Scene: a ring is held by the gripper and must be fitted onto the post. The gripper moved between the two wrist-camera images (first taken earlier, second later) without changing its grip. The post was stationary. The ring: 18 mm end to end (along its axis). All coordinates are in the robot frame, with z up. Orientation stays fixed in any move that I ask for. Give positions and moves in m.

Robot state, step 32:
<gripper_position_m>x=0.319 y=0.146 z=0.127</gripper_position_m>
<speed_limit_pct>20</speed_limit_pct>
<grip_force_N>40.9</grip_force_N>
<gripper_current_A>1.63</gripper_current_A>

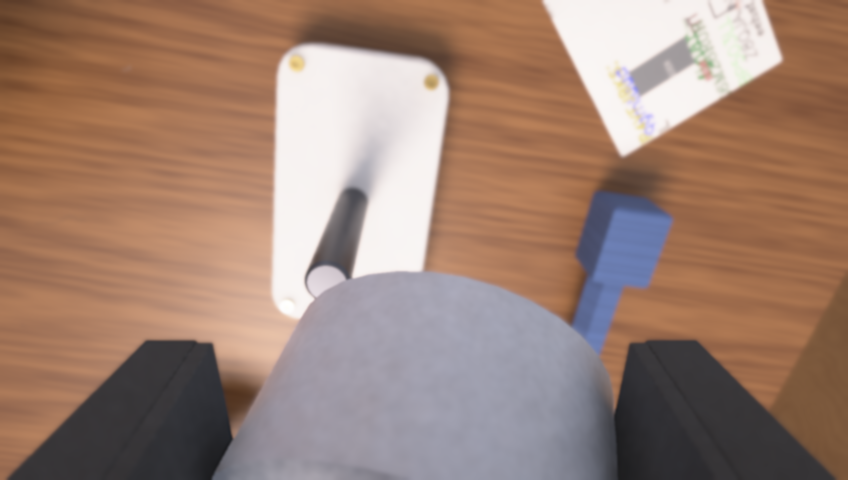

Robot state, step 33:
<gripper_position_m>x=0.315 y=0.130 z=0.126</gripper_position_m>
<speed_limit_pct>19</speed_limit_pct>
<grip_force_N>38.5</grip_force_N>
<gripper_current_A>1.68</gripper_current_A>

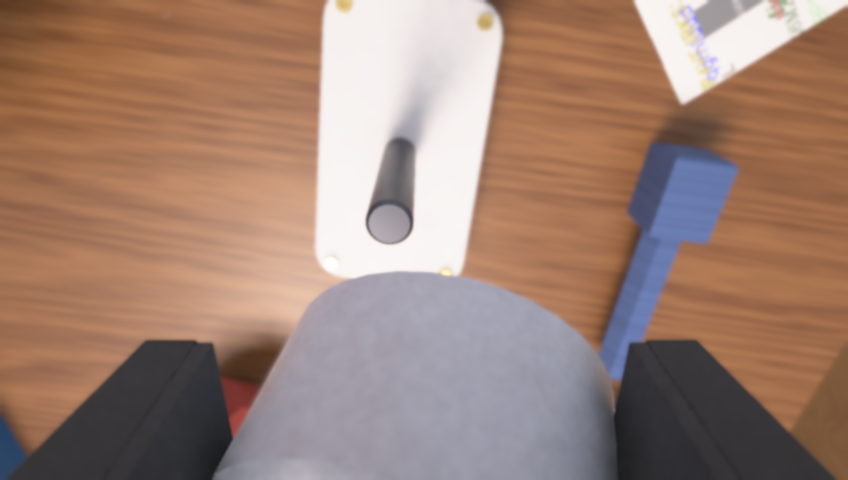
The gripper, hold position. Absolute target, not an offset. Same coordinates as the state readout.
x=0.315 y=0.130 z=0.126
